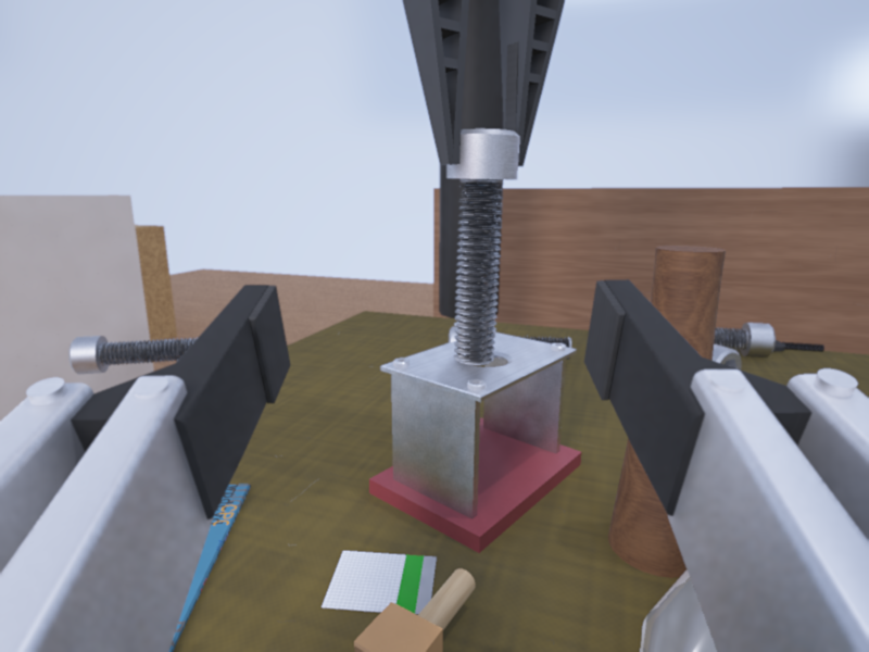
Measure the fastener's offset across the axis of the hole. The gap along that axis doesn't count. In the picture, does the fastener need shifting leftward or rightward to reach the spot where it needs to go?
It needs shifting rightward.
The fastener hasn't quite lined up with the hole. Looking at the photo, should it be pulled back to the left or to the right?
It should be pulled back to the right.
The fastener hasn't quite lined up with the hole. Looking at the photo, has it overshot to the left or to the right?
It has overshot to the left.
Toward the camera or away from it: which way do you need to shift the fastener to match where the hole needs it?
Away
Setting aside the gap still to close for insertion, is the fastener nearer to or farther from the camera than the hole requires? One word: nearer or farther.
nearer
